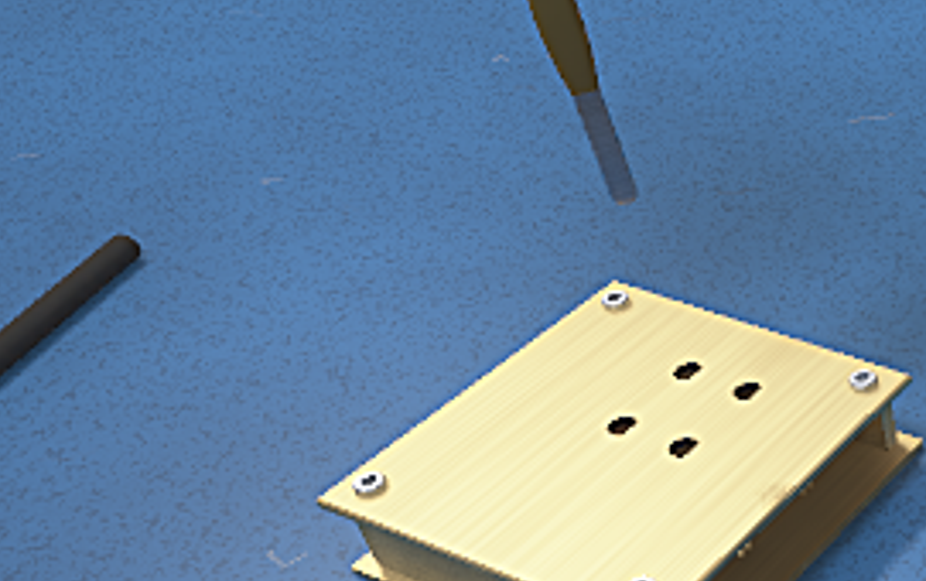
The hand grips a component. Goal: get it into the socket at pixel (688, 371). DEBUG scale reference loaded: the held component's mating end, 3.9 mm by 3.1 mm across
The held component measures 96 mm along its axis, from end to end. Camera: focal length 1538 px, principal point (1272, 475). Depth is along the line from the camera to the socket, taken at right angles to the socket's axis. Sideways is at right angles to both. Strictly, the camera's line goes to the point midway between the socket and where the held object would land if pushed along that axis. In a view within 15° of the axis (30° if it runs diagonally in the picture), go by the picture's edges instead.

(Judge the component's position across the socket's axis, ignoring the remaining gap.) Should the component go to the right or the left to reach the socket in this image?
The right
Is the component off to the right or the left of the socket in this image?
The left
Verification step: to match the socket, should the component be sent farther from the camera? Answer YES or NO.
YES
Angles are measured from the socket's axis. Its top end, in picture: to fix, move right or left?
right
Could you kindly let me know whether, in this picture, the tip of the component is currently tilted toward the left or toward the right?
The tip is tilted toward the right.
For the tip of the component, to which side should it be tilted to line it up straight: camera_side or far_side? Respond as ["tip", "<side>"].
["tip", "far_side"]
